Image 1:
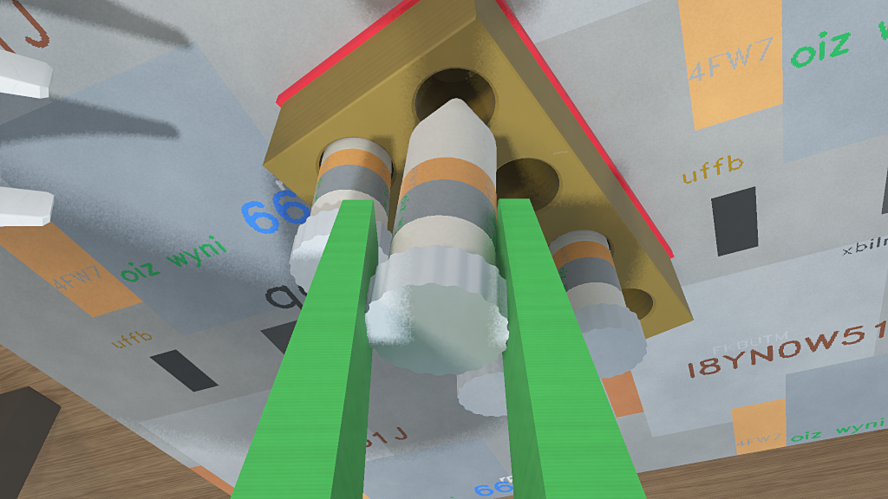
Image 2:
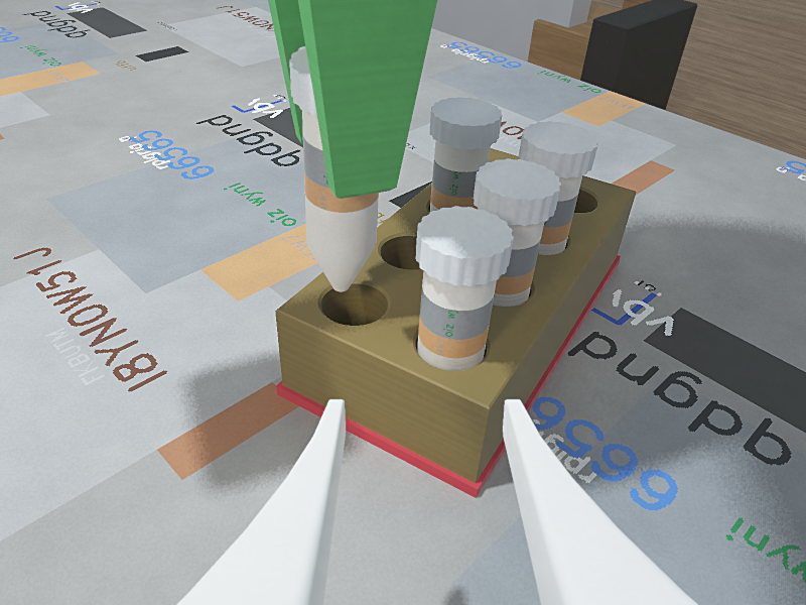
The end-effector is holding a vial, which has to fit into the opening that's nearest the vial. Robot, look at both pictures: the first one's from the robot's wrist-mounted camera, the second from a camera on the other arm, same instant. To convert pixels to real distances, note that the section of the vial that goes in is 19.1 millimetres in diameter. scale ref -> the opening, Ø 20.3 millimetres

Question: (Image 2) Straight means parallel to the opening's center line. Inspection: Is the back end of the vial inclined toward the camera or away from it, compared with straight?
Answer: The back end is inclined 4.3° toward the camera.
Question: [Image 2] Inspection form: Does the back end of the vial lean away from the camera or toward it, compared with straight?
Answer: The back end leans 4.3° toward the camera.
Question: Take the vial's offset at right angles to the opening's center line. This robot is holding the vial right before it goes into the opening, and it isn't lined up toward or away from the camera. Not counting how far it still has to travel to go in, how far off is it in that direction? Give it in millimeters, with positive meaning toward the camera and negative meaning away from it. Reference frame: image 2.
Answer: +1.3 mm
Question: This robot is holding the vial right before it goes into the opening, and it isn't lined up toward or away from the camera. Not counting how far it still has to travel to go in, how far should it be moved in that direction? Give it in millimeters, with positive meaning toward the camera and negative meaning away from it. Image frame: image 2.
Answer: -1.3 mm
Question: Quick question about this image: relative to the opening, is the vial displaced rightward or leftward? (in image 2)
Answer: It's displaced leftward.
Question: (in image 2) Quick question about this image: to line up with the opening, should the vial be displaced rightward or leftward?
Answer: It should be displaced rightward.
